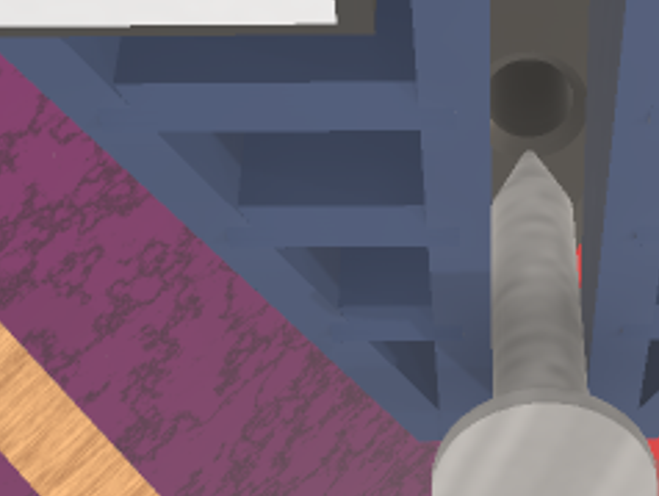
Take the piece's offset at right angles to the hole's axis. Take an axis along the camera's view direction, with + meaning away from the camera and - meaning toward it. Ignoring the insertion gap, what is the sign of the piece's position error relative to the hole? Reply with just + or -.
+
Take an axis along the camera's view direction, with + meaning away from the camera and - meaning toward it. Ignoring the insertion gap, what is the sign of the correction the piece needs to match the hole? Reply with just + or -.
-
